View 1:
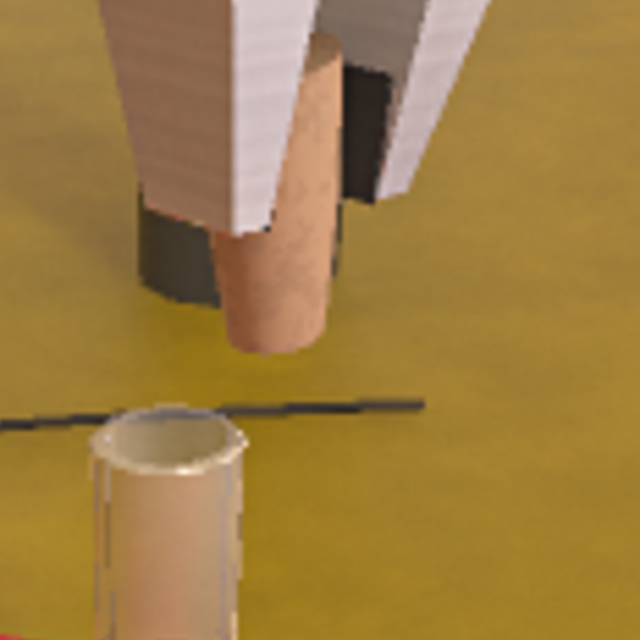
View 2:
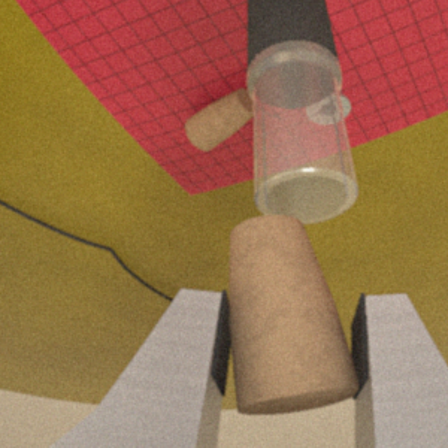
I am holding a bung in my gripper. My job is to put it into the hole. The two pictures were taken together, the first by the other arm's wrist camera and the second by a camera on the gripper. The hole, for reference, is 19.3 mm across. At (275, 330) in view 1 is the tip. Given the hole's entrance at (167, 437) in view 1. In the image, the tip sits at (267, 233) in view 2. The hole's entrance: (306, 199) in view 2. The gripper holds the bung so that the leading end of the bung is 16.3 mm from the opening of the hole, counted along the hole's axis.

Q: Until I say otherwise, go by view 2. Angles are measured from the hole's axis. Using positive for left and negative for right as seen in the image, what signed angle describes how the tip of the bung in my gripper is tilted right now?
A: 7°

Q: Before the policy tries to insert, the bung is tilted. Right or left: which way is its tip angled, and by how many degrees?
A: Left, 7 degrees

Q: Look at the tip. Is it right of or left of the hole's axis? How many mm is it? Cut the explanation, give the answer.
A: Left, 9 mm

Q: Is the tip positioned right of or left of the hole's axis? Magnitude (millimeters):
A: Left, 9 mm

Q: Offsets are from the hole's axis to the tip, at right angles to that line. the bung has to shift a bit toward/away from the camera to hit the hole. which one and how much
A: away, 13 mm

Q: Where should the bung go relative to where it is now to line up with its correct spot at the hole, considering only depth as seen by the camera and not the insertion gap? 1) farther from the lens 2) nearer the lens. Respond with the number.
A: 1

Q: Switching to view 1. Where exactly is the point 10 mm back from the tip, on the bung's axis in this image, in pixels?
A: (273, 259)

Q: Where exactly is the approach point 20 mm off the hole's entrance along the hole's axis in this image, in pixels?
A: (168, 300)

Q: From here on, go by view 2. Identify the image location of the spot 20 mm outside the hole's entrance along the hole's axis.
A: (314, 274)

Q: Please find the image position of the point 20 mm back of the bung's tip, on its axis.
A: (284, 325)

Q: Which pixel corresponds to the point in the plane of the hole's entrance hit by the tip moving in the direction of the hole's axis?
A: (264, 169)

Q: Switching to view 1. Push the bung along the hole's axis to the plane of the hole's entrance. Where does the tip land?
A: (269, 442)

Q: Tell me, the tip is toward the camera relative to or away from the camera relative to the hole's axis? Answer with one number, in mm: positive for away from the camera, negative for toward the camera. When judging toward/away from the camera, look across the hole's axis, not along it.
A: -2

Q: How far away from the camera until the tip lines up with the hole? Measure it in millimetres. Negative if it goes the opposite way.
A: 2
